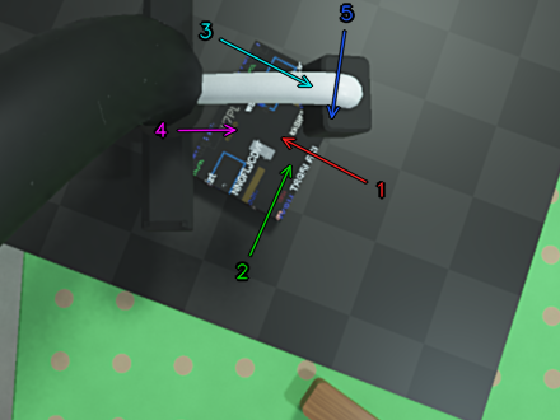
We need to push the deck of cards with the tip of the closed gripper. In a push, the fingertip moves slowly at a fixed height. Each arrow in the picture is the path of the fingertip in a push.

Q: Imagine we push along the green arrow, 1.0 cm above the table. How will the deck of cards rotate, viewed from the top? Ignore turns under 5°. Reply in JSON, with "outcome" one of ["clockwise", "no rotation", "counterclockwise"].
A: {"outcome": "counterclockwise"}
